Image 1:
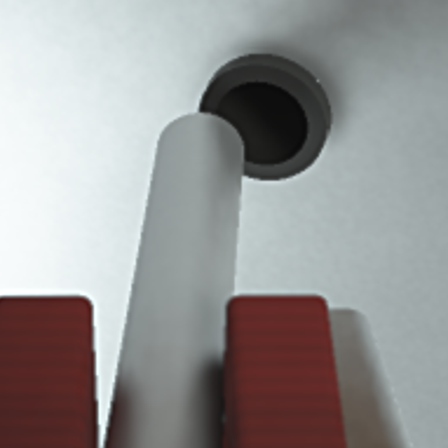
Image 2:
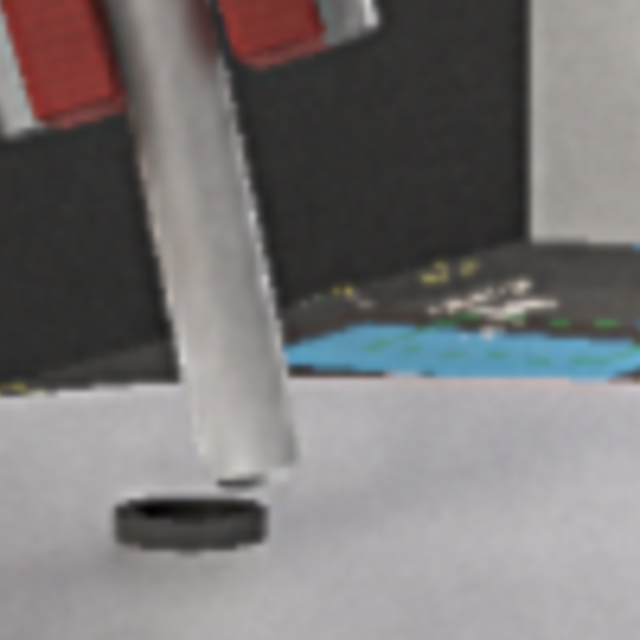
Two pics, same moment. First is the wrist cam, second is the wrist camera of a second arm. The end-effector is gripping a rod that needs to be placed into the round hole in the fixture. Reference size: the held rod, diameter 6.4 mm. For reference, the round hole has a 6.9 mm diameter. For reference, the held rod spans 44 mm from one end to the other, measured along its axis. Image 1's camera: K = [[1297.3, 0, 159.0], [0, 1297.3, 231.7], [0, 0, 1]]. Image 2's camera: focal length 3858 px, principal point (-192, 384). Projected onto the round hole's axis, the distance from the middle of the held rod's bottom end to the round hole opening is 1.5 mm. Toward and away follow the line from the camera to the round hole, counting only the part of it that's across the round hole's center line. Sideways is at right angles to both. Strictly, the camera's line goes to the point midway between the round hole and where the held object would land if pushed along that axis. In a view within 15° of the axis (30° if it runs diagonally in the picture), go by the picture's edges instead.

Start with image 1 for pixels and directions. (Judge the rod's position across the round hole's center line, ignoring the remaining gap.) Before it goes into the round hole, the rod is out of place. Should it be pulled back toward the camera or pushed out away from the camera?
Pulled back

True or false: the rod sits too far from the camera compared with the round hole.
True

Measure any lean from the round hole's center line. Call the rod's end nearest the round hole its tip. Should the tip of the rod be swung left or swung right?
It should be swung right.

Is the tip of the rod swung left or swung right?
It's swung left.

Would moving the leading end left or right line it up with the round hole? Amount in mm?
right, 3.3 mm

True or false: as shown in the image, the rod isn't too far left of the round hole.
False
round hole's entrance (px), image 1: (261, 124)
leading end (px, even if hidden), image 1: (201, 144)
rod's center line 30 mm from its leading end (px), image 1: (165, 426)
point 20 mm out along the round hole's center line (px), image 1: (188, 280)
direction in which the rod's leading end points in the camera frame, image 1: [0.09, -0.57, 0.82]
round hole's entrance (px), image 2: (190, 509)
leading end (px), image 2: (257, 480)
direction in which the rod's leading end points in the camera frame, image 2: [0.21, 0.97, 0.12]
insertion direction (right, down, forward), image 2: [0.02, 0.99, 0.16]
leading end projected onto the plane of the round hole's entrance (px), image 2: (257, 504)
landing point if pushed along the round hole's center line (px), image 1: (206, 134)

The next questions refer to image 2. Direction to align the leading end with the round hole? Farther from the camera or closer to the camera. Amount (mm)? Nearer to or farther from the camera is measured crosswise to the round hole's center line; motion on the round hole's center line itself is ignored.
closer, 1.4 mm

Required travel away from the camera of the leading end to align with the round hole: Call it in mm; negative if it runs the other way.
-1.4

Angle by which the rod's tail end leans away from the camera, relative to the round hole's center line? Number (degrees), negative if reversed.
0.9
